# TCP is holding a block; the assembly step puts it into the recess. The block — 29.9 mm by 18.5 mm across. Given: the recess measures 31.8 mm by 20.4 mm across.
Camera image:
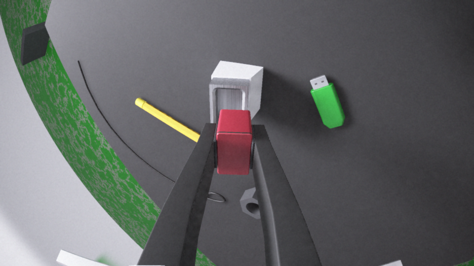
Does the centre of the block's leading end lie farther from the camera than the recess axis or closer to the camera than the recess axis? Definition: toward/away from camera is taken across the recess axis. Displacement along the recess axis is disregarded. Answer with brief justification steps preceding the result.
Leading end at (234, 129), recess at (228, 109)
Gap along the axis ≈ 28.8 mm
Pushed straight in, it lands at (238, 108)
Its miss has a component of 2.9 px closer to the camera
Scale that way ≈ 1.15 px/mm
Offset = 2.9 / 1.15 = 2.5 mm
=> Closer
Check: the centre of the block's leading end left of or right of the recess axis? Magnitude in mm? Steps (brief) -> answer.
Leading end at (234, 129), recess at (228, 109)
Gap along the axis ≈ 28.8 mm
Pushed straight in, it lands at (238, 108)
Its miss has a component of 9.7 px right
Scale that way ≈ 1.32 px/mm
Offset = 9.7 / 1.32 = 7.3 mm
=> Right, 7.3 mm
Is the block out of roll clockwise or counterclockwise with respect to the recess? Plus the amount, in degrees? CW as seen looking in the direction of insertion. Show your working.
Across its leading end, its midline runs from (221, 129) to (248, 130)
Matched to the recess, that would run from (221, 129) to (248, 130)
So it's rolled about 0°
=> 0°
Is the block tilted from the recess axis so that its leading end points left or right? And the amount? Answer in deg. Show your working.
Leading end at (234, 129)
20 mm back along its center line: (234, 148)
If it were straight, that would be at (231, 149)
The difference has a component of 2.8 px right
At about 1.75 px/mm, that's 2.8 / 1.75 = 1.6 mm
Its rear end leans asin(1.6 / 20) = 5° that way, so its leading end points left
=> Left, 5°
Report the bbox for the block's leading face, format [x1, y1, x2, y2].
[221, 109, 249, 147]
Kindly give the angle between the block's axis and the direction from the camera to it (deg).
33°
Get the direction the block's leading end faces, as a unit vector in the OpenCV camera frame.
[0.01, -0.56, 0.83]
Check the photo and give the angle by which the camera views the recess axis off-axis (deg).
29°
